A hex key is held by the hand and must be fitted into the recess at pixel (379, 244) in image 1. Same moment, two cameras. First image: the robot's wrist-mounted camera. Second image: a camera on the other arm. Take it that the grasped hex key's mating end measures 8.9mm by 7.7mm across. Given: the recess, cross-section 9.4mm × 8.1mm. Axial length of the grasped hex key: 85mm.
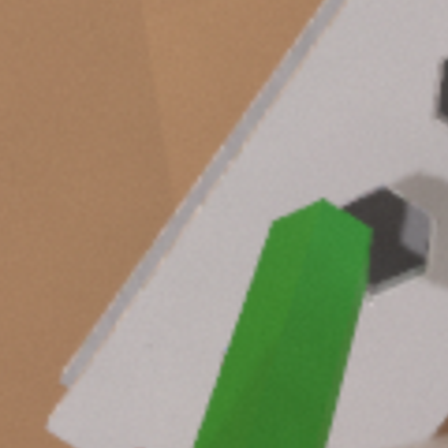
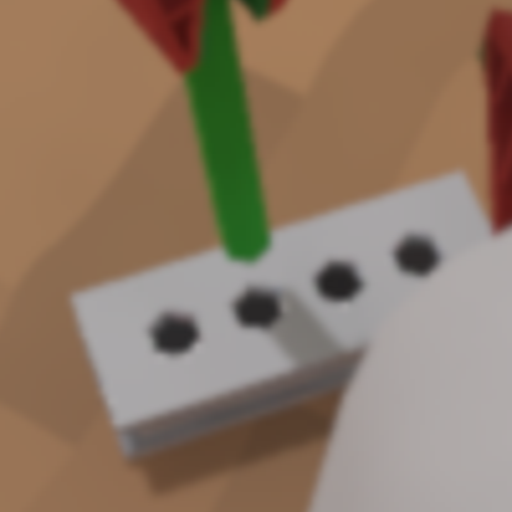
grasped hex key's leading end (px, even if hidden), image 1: (320, 250)
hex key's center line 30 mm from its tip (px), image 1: (273, 406)
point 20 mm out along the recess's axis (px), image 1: (376, 332)
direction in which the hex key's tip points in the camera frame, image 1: [0.23, -0.50, 0.83]
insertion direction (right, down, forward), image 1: [0.16, -0.49, 0.86]
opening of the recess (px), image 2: (258, 306)
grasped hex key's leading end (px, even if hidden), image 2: (246, 245)
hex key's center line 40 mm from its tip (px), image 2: (216, 92)
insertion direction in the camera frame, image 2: [0.00, 0.47, 0.88]
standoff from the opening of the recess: 11 mm
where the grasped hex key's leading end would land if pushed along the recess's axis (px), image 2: (248, 279)
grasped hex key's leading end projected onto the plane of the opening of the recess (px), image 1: (324, 203)
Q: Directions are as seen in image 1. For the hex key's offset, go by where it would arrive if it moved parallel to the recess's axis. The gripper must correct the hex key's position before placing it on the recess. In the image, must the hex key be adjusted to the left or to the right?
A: To the right
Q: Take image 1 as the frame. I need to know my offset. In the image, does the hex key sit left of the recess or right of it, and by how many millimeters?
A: Left of it, 5 mm
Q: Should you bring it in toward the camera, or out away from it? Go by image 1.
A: Out away from it
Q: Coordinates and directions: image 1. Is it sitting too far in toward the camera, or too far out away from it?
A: Too far in toward the camera
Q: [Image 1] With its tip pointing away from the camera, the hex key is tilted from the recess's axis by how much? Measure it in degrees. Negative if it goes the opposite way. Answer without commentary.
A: -1
